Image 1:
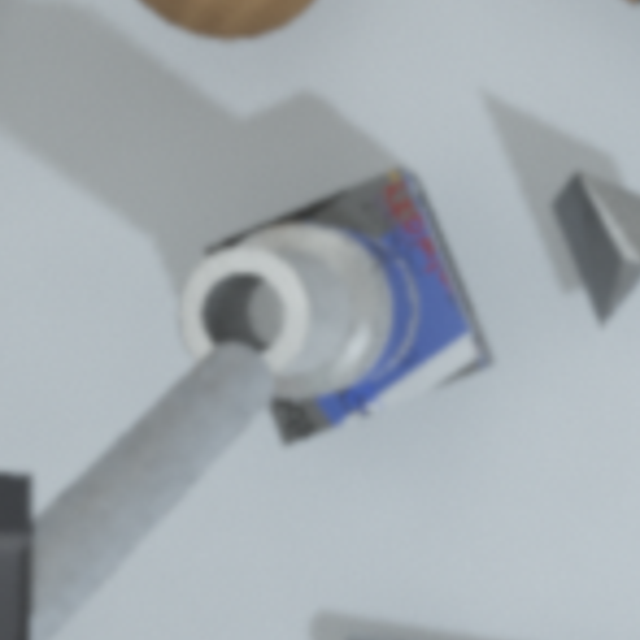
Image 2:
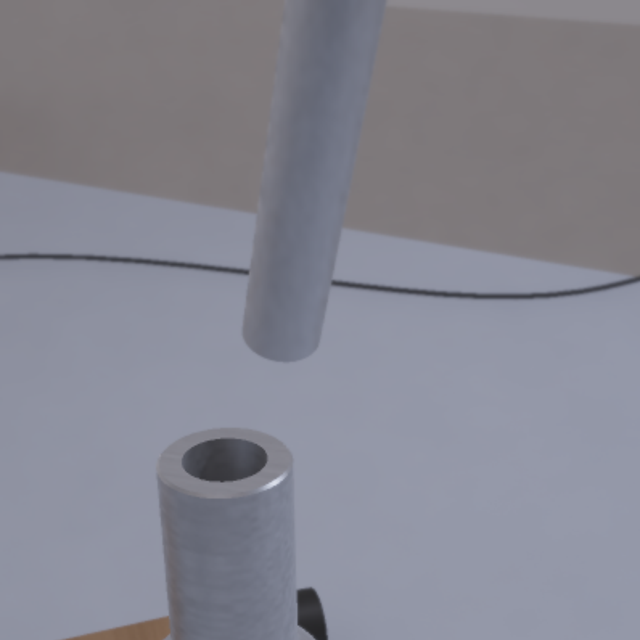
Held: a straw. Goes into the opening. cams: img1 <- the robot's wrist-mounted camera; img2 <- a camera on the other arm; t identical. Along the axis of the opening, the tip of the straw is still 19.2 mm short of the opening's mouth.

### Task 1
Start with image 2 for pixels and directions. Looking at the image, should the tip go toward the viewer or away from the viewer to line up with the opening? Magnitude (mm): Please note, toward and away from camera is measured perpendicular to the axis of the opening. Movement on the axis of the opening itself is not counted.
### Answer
away, 3 mm

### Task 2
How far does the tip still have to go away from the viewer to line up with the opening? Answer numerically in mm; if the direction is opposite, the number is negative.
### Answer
3

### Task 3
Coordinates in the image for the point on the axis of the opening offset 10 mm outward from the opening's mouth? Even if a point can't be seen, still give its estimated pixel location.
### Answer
[220, 392]

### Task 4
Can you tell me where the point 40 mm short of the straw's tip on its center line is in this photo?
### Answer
[327, 47]

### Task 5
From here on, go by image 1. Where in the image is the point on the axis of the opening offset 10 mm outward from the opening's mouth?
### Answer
[226, 315]

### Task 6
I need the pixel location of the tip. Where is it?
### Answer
[236, 379]

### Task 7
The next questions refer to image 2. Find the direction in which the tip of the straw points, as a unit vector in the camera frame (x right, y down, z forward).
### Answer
[-0.12, 0.67, 0.73]

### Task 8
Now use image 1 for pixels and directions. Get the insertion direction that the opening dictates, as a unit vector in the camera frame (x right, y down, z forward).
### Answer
[0.34, -0.16, 0.93]

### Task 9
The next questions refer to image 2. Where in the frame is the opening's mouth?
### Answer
[224, 459]

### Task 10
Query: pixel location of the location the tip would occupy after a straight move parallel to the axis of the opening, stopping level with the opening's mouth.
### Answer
[285, 467]

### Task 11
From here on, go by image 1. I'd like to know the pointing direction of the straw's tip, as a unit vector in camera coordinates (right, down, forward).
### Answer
[0.46, -0.46, 0.76]

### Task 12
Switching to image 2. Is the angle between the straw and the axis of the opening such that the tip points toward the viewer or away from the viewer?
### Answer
away

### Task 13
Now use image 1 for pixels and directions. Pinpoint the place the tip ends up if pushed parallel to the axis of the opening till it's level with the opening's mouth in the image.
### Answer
[268, 372]

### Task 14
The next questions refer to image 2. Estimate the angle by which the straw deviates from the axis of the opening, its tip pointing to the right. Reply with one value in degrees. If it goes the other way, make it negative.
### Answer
-7

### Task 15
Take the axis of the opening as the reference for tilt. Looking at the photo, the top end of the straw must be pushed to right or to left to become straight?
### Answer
left

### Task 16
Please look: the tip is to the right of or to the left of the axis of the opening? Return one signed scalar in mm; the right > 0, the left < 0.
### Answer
8

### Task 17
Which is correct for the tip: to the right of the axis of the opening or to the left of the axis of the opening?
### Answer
right

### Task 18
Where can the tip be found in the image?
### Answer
[281, 333]

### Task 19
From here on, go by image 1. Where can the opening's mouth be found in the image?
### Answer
[243, 314]

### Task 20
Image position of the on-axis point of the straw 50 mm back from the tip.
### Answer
[59, 560]

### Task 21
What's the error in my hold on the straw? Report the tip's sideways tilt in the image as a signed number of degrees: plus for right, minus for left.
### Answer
9°

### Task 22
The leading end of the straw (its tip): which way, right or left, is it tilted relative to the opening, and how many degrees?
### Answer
Right, 9°

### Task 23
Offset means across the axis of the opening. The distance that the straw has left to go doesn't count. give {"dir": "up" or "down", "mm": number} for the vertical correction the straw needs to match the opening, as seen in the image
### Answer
{"dir": "up", "mm": 8}

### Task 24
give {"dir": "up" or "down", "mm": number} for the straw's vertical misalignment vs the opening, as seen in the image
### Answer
{"dir": "down", "mm": 8}
